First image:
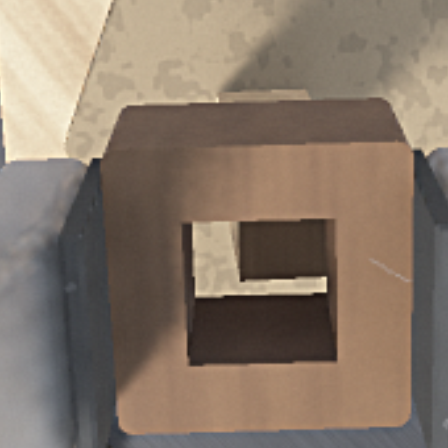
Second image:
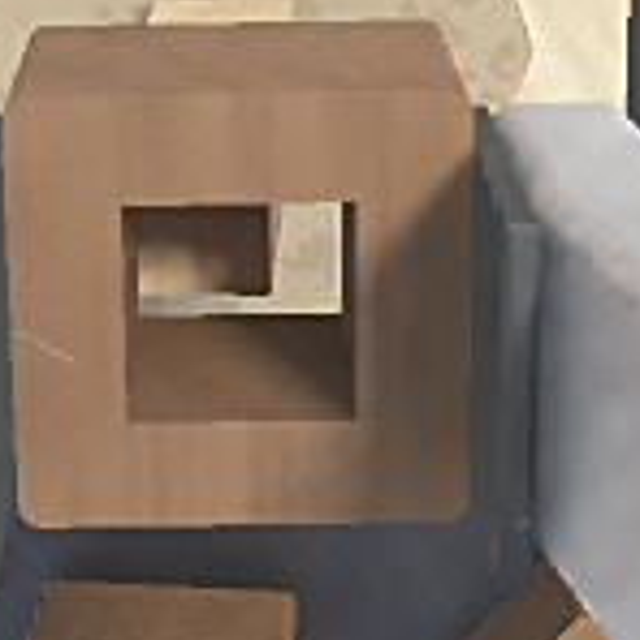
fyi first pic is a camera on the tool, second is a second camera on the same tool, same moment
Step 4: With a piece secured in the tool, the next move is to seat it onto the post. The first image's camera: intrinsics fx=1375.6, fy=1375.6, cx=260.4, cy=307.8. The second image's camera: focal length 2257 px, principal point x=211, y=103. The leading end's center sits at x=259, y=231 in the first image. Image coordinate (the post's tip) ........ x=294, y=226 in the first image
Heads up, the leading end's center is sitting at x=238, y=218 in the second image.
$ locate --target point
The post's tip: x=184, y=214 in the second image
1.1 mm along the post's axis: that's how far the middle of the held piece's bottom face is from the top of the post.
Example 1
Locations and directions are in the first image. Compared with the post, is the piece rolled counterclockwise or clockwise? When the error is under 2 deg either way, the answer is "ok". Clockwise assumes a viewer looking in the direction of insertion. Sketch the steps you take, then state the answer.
Across its leading end, its midline runs from x=126, y=235 to x=391, y=228
Matched to the post, that would run from x=126, y=235 to x=391, y=228
So it's rolled about 0°
So: ok
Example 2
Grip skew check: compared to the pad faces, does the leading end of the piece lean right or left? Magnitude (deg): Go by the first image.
0 deg
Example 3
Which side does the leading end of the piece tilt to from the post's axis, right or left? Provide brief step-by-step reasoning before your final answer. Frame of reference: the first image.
Leading end at x=259, y=231
10 mm back along its center line: x=259, y=262
If it were straight, that would be at x=266, y=261
The difference has a component of 6.7 px left
At about 10.18 px/mm, that's 6.7 / 10.18 = 0.7 mm
Its rear end leans asin(0.7 / 10) = 4° that way, so its leading end points right
So: right
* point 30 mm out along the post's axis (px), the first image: x=328, y=327
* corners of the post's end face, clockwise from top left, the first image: x=236, y=174, x=349, y=169, x=349, y=275, x=240, y=281
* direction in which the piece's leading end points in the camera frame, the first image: [-0.01, -0.35, 0.94]
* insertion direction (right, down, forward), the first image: [-0.08, -0.34, 0.94]
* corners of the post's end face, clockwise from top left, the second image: x=97, y=133, x=268, y=133, x=271, y=295, x=102, y=294
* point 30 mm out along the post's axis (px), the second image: x=139, y=377
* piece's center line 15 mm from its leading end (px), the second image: x=239, y=291
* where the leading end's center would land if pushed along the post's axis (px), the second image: x=239, y=213
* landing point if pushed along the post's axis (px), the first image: x=258, y=228
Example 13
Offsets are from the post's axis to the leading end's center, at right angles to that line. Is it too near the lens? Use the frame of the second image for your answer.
Yes
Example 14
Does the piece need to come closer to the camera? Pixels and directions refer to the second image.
No.
